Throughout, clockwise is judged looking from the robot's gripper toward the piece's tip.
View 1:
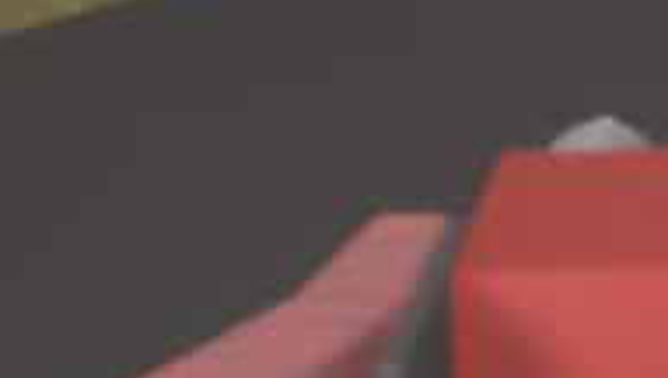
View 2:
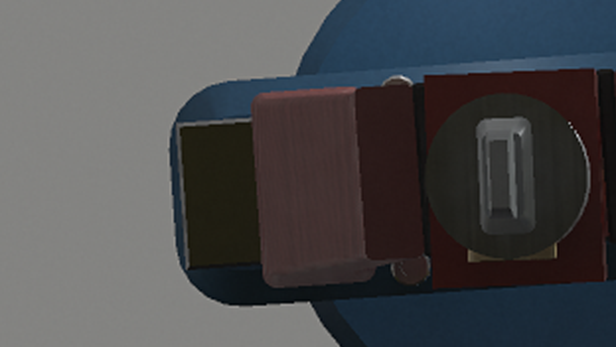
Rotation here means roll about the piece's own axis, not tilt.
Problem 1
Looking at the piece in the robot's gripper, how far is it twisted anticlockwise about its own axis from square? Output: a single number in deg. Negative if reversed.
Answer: 2

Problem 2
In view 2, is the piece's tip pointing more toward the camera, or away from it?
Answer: toward
